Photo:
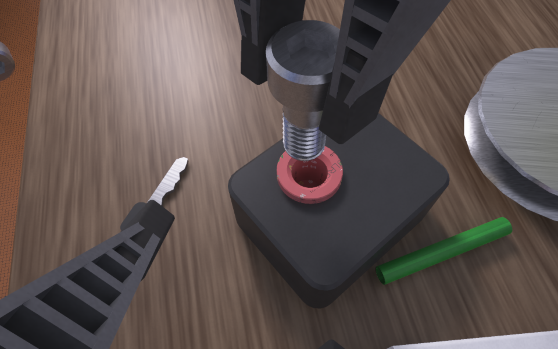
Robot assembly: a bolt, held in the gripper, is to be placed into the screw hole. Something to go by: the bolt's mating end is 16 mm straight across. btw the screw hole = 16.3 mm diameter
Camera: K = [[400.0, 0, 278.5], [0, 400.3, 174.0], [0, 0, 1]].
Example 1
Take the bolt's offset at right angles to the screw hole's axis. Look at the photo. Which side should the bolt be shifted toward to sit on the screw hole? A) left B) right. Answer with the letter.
B

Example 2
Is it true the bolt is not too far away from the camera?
Yes

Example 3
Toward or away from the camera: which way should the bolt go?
Away from the camera
